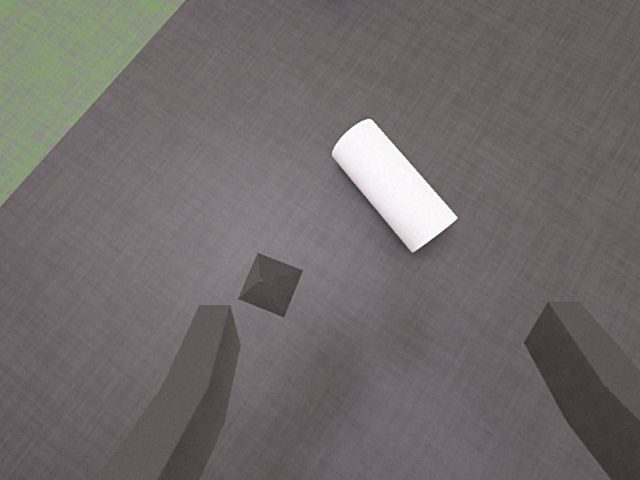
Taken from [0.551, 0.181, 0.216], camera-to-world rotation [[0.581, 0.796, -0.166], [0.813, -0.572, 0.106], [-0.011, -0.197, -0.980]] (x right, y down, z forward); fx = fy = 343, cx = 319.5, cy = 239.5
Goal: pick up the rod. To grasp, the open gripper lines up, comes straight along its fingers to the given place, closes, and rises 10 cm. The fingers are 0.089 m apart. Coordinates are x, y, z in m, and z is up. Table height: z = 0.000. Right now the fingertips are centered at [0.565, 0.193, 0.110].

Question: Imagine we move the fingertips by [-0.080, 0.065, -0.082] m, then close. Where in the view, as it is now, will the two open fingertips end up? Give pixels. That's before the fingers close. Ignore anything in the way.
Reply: [290, 141] and [440, 139]

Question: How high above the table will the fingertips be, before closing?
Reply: 0.028 m

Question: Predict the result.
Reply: It slips out of the fingers as they lift.

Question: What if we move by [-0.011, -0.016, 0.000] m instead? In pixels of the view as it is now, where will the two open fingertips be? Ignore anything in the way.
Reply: [171, 325] and [469, 322]
